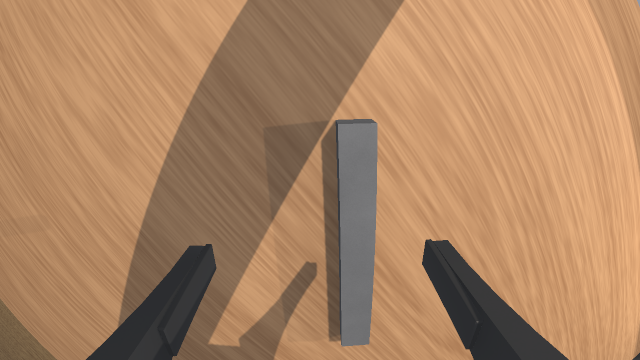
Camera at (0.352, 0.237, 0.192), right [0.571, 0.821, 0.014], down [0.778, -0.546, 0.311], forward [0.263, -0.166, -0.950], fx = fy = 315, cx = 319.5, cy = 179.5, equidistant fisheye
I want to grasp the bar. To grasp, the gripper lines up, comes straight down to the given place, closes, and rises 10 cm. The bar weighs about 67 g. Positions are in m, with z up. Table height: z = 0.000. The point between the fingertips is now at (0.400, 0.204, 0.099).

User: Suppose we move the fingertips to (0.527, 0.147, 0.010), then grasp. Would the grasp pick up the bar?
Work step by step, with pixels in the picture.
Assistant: Open fingertips: (302, 339) and (393, 334)
Their height above the table: 0.010 m
Way in: clear.
The fingers overlap it by 0.010 m from their tips.
Width at the pads: 0.021 m
Once gripped, the pads press on it head-on.
Weight: about 67 g
Center of mass: (356, 249), 0.084 m horizontally from the middle of where it's gripped
The pads can hold that.
Answer: Yes
